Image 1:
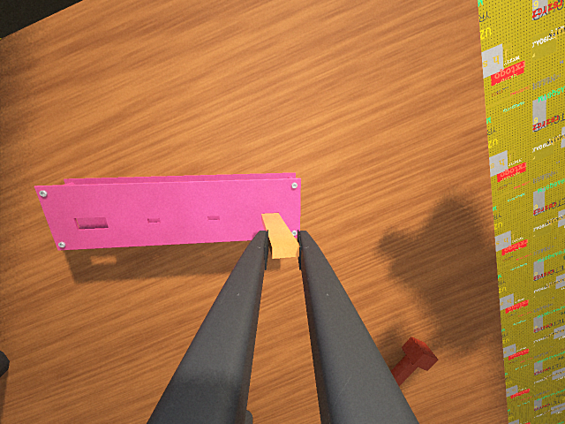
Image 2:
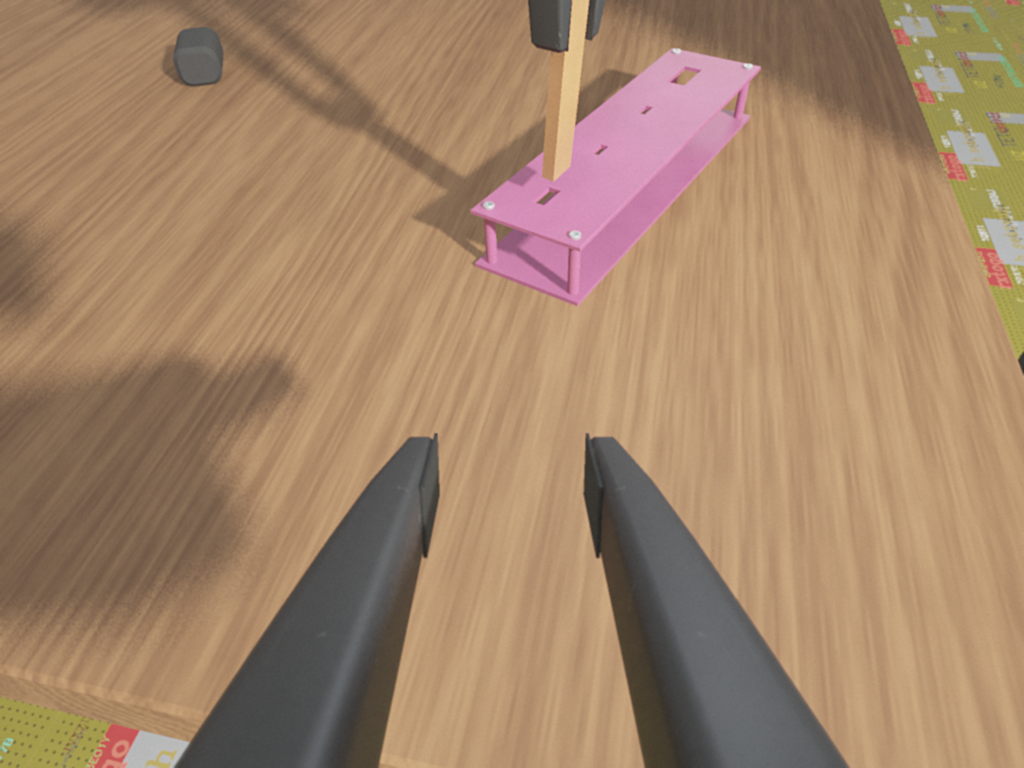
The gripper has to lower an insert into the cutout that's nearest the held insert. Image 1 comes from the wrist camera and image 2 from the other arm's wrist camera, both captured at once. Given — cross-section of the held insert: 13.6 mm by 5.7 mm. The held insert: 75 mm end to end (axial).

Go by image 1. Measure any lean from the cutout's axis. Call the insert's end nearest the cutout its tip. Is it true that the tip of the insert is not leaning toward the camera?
Yes
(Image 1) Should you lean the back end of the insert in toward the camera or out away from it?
away
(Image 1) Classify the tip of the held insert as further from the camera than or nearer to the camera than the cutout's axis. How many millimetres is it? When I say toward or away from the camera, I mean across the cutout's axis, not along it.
3.8 mm nearer
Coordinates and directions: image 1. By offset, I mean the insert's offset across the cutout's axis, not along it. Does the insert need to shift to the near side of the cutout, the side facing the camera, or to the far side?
far
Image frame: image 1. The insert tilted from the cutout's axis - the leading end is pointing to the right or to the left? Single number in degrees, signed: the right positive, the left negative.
-4
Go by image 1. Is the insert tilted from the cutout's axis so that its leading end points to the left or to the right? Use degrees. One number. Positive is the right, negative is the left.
-4
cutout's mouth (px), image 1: [270, 215]
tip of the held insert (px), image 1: [269, 216]
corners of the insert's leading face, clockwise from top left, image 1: [261, 213], [278, 212], [278, 219], [261, 220]
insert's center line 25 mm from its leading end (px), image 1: [273, 225]
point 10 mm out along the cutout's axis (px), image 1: [271, 220]
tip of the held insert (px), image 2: [556, 171]
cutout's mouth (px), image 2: [546, 196]
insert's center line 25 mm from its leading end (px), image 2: [561, 117]
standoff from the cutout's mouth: 12.3 mm
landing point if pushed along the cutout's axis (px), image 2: [555, 197]
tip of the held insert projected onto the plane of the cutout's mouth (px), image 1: [269, 211]
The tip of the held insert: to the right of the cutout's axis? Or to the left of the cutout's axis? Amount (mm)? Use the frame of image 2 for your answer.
3.9 mm right
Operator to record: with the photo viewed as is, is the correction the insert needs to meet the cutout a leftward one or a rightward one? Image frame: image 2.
Leftward
